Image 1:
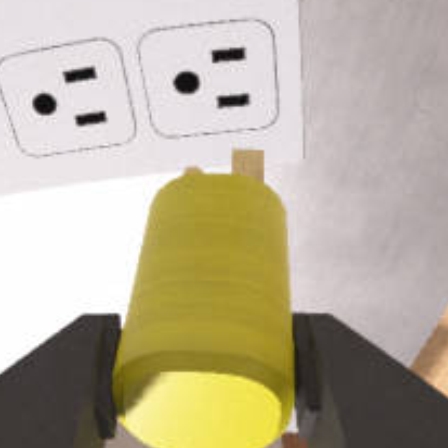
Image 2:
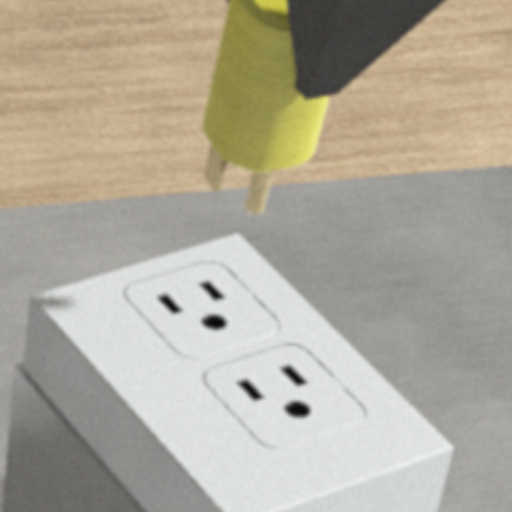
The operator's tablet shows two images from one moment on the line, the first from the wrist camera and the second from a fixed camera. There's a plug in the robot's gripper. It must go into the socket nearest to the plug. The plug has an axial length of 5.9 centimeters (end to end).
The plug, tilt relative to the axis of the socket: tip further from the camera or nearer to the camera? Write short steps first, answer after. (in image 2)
If it were straight, the plug would be seen about 55° from end-on
It's seen about 52° from end-on
Its tail end leans 55 - 52 = 3° nearer to the camera, so its tip points further from the camera
So: further

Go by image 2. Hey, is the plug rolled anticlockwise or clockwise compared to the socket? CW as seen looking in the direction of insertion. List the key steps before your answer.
Across its tip, its midline runs from (217, 198) to (269, 189)
Matched to the socket, that would run from (219, 200) to (267, 187)
So it's rolled about 7° clockwise
So: clockwise

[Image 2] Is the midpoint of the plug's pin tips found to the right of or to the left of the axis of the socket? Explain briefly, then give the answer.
Tip at (243, 194), socket at (201, 308)
Gap along the axis ≈ 32.3 mm
Pushed straight in, it lands at (226, 298)
Its miss has a component of 23.3 px to the right
Scale that way ≈ 3.98 px/mm
Offset = 23.3 / 3.98 = 5.9 mm
So: right

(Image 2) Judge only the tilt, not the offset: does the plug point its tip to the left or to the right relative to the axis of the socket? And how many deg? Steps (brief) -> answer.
Tip at (243, 194)
50 mm back along its center line: (286, 23)
If it were straight, that would be at (272, 14)
The difference has a component of 15.0 px to the right
At about 4.4 px/mm, that's 15.0 / 4.4 = 3.4 mm
Its tail end leans asin(3.4 / 50) = 4° that way, so its tip points to the left
So: left, 4°

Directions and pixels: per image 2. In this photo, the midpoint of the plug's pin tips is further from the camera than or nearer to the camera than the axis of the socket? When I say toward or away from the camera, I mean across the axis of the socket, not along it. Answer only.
further
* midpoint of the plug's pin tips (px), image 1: (221, 175)
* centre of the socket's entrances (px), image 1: (210, 80)
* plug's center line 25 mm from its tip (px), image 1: (215, 254)
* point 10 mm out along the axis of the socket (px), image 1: (211, 96)
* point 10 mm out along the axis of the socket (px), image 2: (206, 277)
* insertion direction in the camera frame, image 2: [-0.07, 0.70, 0.71]
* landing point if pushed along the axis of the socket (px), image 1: (216, 108)
